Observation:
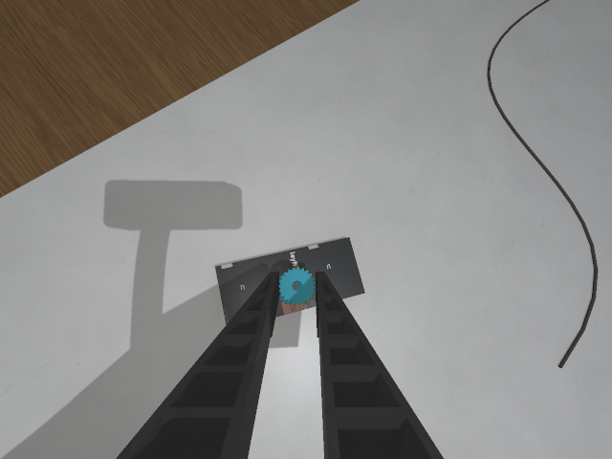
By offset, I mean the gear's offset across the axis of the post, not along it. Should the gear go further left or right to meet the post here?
left

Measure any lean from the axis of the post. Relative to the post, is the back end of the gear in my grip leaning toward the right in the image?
No
